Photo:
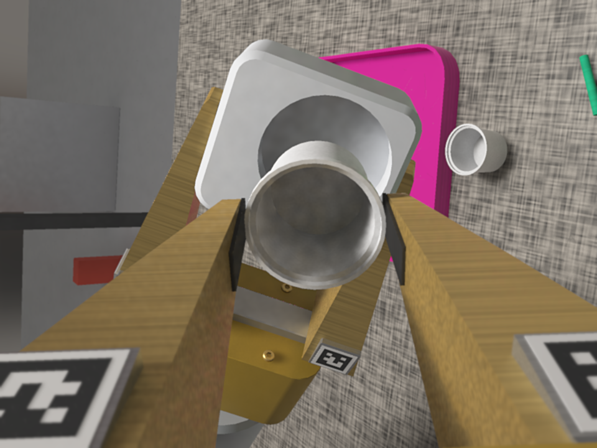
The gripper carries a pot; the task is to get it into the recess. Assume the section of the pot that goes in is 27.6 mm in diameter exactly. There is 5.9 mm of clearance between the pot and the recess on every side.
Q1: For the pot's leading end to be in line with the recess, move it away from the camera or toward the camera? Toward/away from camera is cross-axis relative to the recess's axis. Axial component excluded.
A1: toward

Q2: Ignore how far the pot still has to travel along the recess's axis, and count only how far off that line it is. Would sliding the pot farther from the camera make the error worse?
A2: Yes

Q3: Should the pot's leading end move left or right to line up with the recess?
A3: right

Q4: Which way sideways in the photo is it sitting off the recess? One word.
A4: left

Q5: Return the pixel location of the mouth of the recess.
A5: (324, 162)

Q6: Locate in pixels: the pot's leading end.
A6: (318, 189)

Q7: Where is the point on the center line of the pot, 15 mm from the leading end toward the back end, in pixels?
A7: (316, 210)

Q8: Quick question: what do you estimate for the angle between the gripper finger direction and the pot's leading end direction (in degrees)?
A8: 3

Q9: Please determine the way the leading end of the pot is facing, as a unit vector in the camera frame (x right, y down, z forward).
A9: [0.05, -0.39, 0.92]

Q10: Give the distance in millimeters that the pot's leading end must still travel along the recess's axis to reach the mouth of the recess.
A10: 15.7 mm

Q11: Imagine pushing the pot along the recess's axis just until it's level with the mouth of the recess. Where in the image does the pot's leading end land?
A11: (319, 171)
